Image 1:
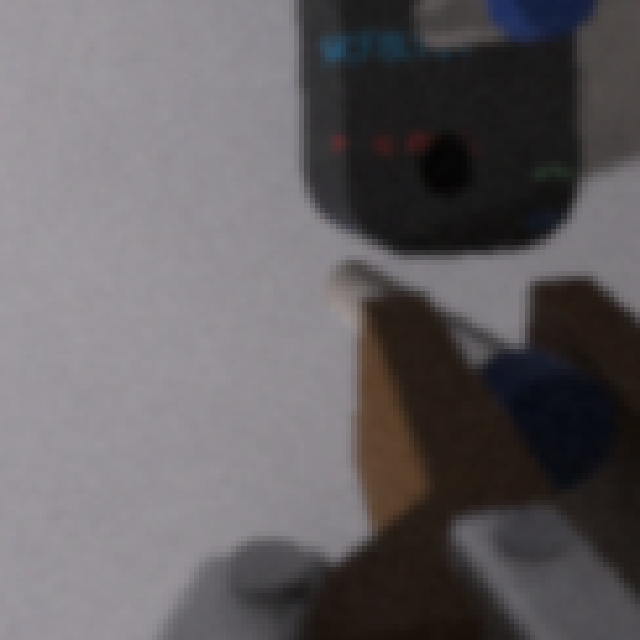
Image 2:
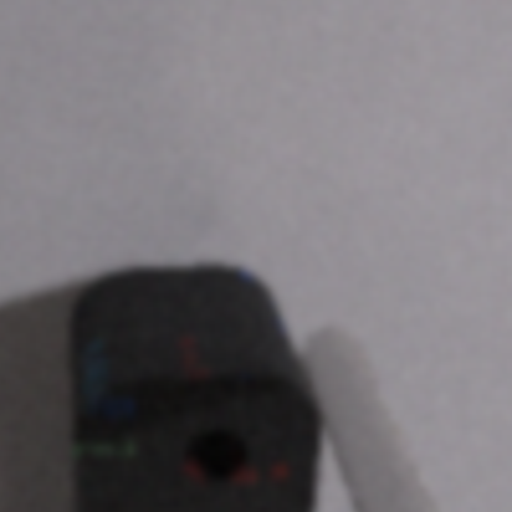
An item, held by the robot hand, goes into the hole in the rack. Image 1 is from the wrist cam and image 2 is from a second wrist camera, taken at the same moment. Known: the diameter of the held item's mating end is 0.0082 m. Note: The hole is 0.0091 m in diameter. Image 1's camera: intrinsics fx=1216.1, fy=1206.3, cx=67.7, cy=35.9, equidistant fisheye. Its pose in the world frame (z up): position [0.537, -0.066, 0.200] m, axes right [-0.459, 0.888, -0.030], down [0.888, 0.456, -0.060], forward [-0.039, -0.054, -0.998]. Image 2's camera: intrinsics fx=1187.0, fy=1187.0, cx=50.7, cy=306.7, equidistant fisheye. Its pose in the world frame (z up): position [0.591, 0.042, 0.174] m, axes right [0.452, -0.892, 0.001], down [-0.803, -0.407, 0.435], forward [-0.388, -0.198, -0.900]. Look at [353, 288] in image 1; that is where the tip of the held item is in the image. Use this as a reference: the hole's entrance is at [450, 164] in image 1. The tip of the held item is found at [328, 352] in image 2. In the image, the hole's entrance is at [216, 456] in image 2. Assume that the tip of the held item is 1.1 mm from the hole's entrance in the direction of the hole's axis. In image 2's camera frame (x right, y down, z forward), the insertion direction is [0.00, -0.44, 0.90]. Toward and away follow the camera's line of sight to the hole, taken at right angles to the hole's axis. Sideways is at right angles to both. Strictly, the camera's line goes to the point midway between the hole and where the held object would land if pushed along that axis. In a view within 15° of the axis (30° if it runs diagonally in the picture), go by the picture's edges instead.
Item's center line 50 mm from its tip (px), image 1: [455, 361]
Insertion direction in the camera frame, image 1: [0.03, 0.06, 1.00]
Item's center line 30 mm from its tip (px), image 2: [383, 479]
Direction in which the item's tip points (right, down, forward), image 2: [0.00, -0.44, 0.90]
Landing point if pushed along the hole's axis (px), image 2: [326, 348]
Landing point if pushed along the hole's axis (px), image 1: [351, 287]

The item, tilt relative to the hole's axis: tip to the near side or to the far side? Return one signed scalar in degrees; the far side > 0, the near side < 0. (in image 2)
0

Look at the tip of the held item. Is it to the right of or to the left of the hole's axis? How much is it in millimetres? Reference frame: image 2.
Right, 18.8 mm

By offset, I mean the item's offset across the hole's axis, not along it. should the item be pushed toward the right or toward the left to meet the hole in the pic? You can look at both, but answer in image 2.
toward the left

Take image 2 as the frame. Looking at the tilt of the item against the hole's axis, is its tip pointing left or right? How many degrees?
0°

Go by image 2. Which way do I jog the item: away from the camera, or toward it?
away

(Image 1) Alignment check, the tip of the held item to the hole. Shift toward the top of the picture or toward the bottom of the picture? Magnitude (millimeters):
Up, 20.8 mm

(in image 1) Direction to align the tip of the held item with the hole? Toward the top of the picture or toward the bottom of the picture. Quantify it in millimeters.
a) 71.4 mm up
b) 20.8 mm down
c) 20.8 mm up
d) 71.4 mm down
c
